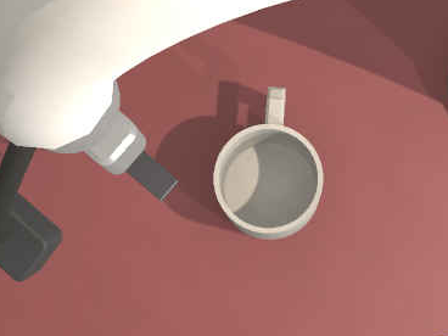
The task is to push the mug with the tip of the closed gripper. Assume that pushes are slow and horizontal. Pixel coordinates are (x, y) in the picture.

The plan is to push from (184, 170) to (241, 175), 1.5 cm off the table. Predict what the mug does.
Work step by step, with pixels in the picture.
In the picture, it goes mostly right.
The center of mass is at (270, 176).
The push's line passes through the center of mass.
Pushing right, through the center of mass, slides it with almost no turn.
Answer: It slides along with almost no turn.
